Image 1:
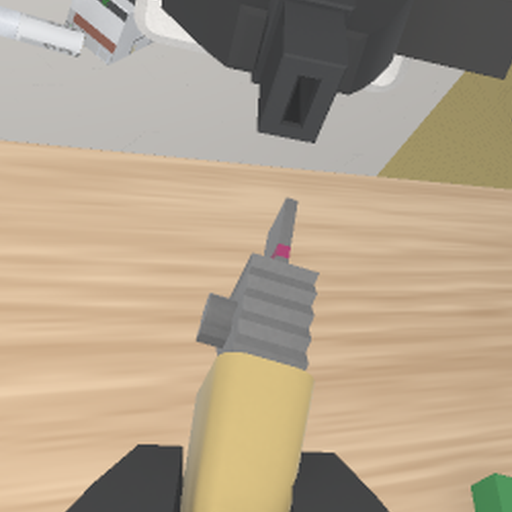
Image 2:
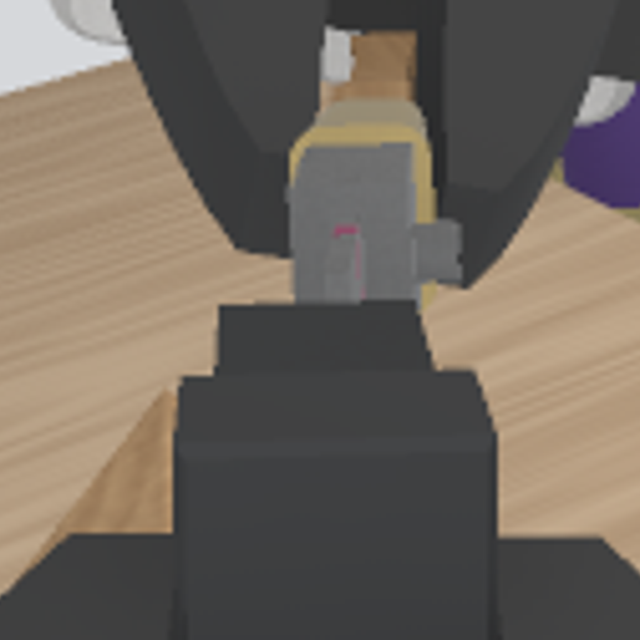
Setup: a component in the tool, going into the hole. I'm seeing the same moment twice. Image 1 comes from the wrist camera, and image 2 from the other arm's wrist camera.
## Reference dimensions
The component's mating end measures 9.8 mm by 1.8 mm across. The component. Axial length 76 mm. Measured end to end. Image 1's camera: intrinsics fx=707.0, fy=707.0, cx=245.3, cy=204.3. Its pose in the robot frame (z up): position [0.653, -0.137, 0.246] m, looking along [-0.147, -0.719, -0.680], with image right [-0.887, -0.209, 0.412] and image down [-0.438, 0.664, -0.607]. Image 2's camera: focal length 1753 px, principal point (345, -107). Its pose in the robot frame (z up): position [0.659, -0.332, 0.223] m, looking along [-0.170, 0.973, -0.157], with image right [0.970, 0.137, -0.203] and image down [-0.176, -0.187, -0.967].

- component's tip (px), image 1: (282, 216)
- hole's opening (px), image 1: (300, 102)
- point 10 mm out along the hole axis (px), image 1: (300, 143)
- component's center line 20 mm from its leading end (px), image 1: (263, 327)
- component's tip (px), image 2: (339, 336)
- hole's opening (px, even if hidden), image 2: (318, 461)
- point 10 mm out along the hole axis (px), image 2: (313, 396)
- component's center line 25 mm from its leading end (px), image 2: (360, 237)
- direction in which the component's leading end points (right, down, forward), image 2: [-0.07, 0.09, -0.99]
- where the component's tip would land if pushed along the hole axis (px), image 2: (360, 485)
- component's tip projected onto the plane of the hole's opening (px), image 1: (284, 106)
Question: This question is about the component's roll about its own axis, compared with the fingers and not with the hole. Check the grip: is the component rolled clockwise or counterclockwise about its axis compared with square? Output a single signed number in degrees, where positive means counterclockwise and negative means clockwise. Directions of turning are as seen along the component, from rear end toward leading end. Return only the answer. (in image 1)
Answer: -14
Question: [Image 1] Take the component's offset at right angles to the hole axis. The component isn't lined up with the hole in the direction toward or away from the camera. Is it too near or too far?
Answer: Too far
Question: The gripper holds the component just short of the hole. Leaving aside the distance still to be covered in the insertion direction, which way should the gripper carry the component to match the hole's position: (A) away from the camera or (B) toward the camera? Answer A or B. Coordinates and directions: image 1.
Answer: B
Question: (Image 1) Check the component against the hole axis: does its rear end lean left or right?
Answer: left
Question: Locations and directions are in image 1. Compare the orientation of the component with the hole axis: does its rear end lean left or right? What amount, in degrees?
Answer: 7 degrees left
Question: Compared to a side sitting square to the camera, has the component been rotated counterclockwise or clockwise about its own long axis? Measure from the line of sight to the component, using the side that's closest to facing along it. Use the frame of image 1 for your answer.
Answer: clockwise
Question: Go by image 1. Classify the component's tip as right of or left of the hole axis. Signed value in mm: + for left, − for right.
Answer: 3
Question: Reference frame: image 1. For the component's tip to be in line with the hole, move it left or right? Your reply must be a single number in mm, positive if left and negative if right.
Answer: -3
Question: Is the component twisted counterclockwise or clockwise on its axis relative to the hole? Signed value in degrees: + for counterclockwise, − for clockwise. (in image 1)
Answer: -3
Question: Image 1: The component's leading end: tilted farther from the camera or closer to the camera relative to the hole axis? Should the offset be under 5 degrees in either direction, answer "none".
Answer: none
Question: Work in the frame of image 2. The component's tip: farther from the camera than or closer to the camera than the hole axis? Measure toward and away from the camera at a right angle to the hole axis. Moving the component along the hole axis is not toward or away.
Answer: farther
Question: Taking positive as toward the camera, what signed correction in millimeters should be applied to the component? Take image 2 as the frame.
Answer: +2 mm
